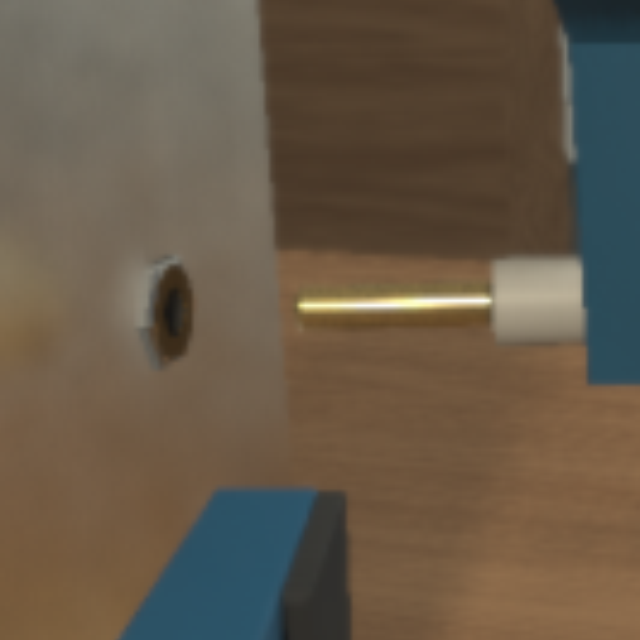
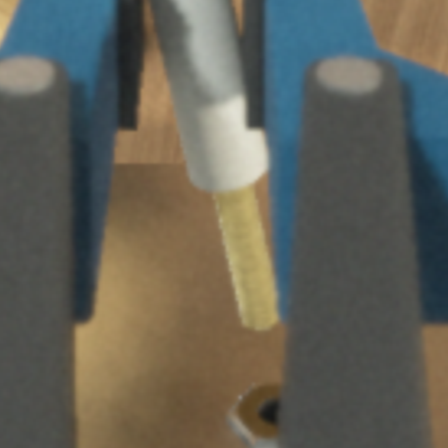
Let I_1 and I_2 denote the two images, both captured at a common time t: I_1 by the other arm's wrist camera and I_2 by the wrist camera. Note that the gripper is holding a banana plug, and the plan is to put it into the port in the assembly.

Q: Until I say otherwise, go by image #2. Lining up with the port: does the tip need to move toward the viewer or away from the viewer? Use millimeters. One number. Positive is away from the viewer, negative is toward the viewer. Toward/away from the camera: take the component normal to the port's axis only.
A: 0.1
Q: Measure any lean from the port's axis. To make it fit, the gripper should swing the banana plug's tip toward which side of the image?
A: Left
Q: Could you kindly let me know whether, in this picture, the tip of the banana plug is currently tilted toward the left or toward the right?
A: The tip is tilted toward the right.
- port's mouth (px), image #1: [174, 312]
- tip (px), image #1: [297, 308]
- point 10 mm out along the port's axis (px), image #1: [278, 313]
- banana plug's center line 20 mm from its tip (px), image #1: [518, 302]
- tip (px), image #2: [262, 321]
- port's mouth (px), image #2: [279, 411]
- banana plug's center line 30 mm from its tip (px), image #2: [204, 61]
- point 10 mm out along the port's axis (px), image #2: [280, 330]
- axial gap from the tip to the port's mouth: 11.1 mm
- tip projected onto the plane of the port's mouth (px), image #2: [261, 411]
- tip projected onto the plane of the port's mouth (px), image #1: [182, 307]
